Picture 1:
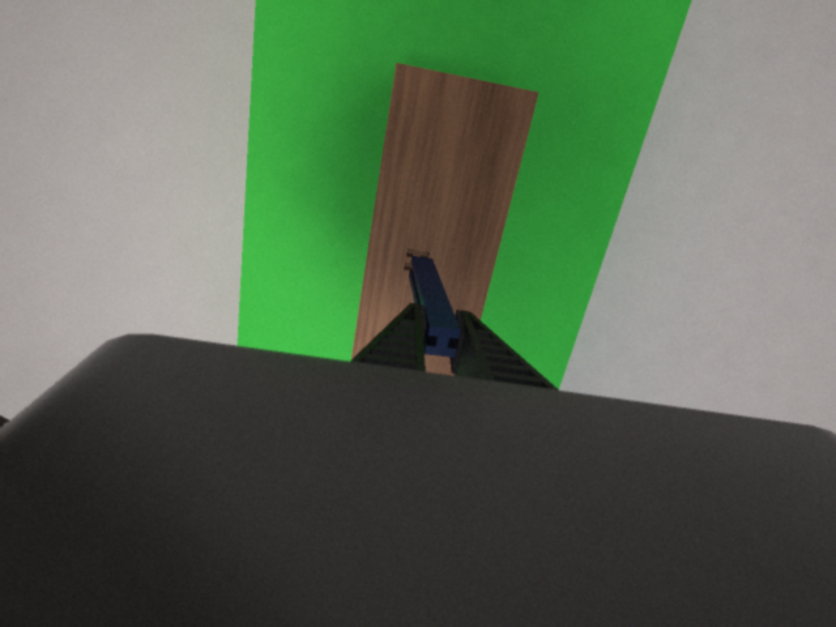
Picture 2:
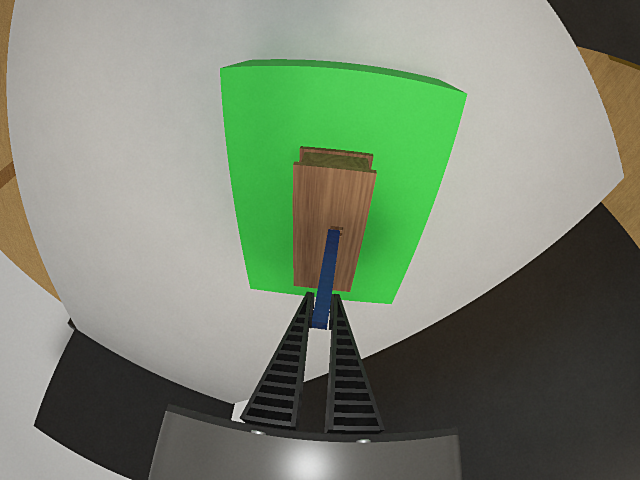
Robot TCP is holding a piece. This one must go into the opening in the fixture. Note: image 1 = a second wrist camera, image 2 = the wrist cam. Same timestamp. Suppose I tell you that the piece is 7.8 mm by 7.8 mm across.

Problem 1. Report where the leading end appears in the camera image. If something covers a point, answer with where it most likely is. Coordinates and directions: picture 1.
[420, 267]

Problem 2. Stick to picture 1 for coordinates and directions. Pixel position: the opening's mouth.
[416, 261]

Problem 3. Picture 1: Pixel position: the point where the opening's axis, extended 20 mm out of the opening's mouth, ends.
[417, 278]

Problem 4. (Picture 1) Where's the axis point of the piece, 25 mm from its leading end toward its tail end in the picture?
[426, 288]

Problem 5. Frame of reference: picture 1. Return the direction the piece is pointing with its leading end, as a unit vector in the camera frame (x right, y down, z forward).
[-0.08, -0.36, 0.93]

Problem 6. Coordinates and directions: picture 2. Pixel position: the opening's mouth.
[336, 231]

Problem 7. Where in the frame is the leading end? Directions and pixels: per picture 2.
[333, 234]

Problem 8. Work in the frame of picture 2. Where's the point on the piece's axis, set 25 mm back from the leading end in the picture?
[329, 262]

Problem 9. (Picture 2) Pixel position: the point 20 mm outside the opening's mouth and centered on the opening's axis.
[334, 252]

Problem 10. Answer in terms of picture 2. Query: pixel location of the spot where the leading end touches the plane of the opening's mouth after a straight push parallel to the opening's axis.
[334, 230]

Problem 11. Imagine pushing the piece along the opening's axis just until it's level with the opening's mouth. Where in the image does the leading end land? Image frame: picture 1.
[420, 263]

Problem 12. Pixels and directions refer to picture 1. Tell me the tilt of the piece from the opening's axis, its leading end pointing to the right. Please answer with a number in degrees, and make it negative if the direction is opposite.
-3

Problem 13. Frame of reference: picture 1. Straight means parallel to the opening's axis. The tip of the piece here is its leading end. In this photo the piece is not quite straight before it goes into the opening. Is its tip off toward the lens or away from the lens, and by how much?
Away from the lens, 2°

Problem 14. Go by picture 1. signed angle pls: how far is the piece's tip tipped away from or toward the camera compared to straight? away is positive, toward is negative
+2°

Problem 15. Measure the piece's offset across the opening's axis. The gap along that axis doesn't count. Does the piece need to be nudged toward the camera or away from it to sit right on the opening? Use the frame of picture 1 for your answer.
Toward it

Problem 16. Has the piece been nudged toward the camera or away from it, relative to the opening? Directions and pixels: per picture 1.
Away from it
